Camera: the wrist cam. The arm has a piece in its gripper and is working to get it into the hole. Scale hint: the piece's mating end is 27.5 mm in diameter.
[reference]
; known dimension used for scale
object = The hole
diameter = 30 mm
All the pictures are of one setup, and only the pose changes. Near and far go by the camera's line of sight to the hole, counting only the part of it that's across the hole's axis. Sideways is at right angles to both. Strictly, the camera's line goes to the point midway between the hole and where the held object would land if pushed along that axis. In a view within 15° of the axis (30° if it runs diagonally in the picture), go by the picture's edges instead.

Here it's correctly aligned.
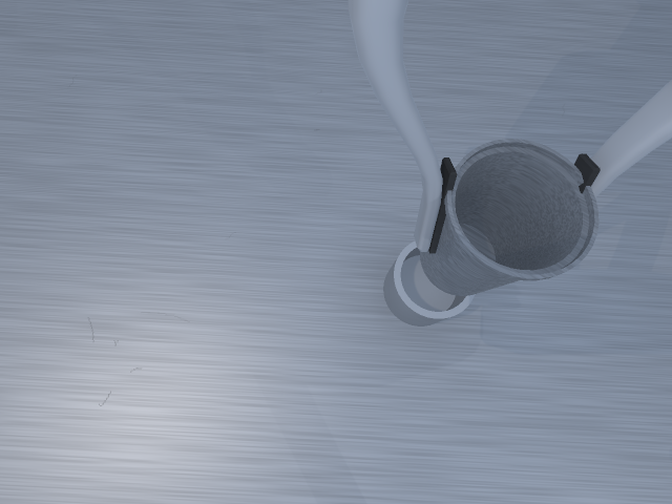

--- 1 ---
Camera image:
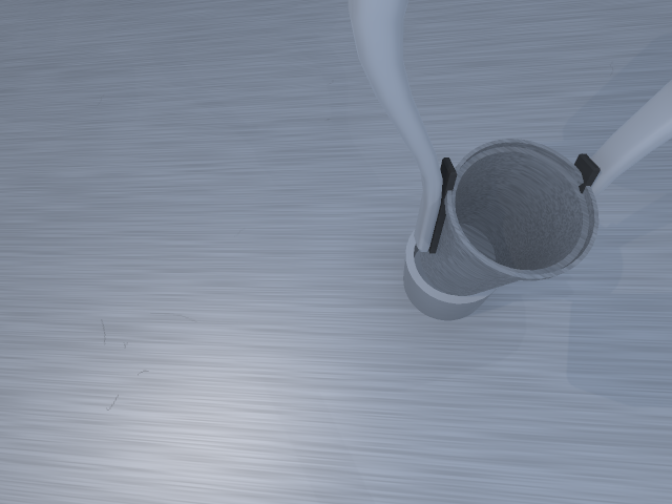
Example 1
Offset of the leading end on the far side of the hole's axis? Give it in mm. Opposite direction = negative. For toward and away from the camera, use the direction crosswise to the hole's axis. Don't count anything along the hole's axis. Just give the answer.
-1.8

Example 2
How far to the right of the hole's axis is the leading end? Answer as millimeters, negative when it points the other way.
+1.2
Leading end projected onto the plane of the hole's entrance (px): [457, 260]
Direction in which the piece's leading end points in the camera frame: [-0.02, 0.29, 0.96]
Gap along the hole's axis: 3.6 mm
